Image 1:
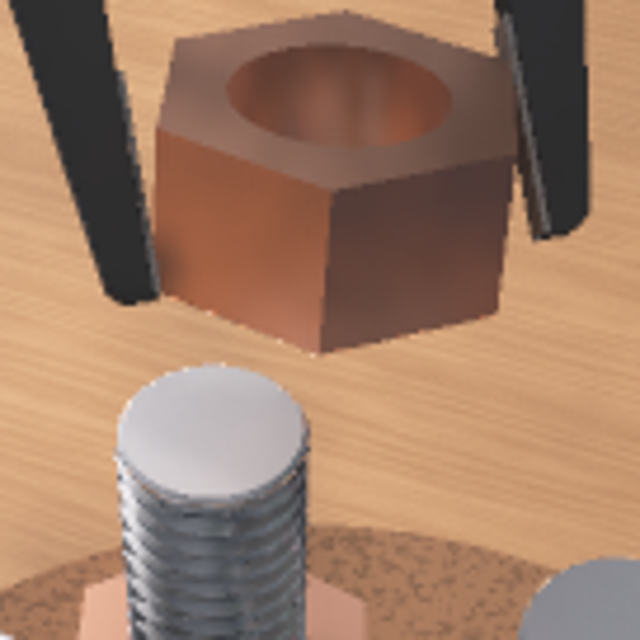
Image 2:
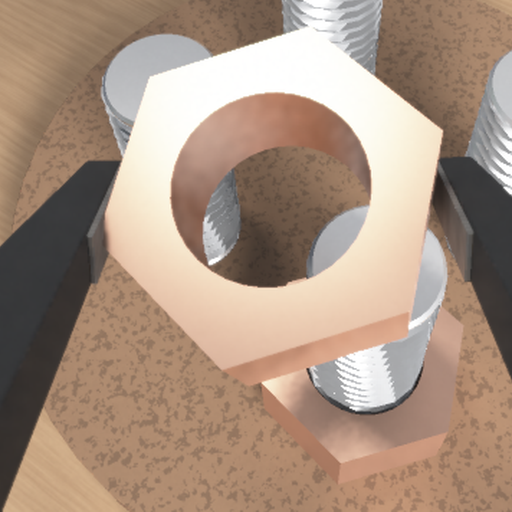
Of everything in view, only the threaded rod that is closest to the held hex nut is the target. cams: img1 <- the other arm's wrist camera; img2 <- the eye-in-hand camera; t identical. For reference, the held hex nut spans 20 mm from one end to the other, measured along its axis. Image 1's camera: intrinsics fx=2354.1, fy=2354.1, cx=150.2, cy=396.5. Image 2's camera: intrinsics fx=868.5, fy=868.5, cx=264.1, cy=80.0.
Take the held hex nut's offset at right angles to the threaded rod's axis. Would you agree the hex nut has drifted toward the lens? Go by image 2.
Yes

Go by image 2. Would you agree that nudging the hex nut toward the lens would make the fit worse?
Yes

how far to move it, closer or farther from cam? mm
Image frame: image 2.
farther, 5.3 mm

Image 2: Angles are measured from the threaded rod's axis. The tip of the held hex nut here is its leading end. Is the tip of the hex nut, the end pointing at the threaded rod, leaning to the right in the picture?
Yes

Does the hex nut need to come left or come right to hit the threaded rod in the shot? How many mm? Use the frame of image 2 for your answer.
Right, 14.1 mm

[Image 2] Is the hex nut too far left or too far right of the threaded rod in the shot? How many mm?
Left, 14.1 mm

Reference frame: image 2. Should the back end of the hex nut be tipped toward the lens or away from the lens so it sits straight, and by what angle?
Away from the lens, 12°
